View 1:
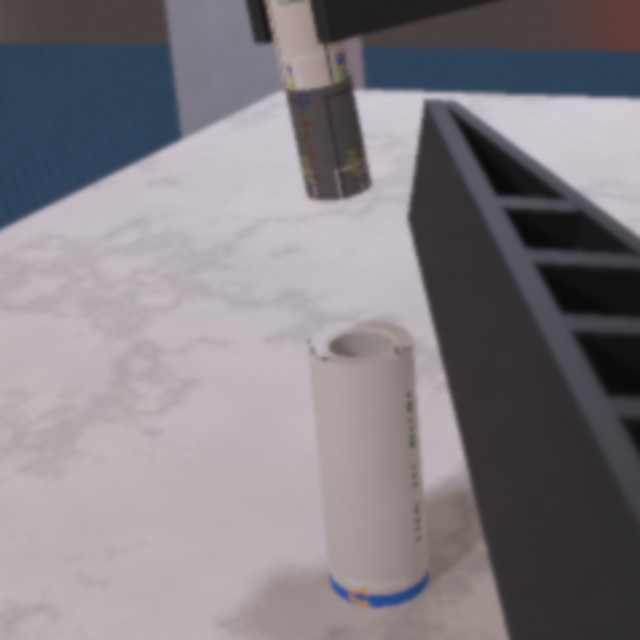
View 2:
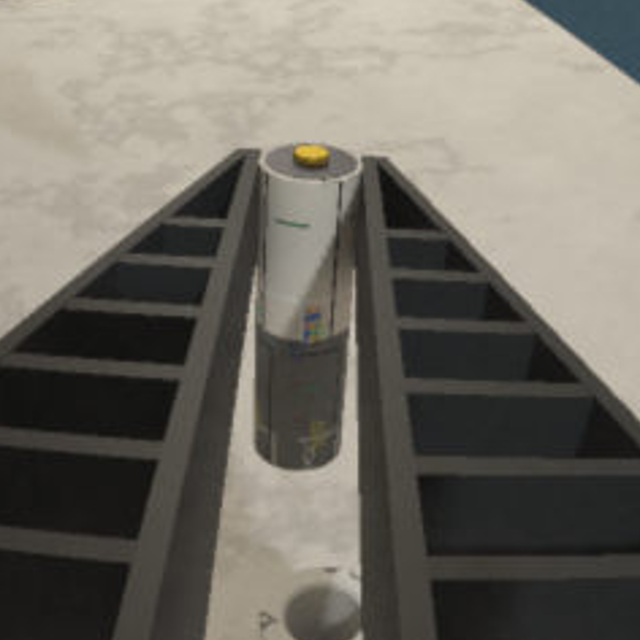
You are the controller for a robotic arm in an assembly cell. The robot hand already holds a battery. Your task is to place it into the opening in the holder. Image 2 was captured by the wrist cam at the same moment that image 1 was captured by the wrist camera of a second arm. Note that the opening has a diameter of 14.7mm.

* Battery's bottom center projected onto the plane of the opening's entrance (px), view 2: (306, 588)
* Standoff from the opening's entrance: 39 mm
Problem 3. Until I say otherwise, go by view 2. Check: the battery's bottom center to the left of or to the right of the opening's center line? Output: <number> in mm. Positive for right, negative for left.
-3
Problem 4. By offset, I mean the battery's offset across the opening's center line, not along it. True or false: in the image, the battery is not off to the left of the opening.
False
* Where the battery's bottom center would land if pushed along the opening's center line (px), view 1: (353, 355)
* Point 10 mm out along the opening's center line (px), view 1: (356, 301)
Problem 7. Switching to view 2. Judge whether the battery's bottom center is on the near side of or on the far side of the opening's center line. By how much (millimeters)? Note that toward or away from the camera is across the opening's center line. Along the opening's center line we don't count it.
7 mm to the far side
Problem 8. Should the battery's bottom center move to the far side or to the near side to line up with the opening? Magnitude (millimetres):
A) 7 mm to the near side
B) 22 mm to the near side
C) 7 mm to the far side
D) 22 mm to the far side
A
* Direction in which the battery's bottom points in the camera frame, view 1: [0.20, 0.93, 0.29]
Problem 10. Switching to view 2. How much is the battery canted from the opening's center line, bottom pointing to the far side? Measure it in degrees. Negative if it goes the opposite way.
-5
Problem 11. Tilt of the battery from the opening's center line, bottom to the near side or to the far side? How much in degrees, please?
5 degrees to the near side
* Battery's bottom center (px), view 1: (339, 190)
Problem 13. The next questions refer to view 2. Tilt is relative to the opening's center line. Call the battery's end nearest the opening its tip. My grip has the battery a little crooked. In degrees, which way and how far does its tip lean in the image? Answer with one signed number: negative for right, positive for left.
4°
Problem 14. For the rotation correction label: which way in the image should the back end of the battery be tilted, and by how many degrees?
Left, 4°
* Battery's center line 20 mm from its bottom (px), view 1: (321, 102)
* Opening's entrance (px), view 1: (360, 341)
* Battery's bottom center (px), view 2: (297, 444)
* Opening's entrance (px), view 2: (323, 615)
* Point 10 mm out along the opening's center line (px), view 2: (321, 583)
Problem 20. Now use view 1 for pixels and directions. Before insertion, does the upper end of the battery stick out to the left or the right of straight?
left
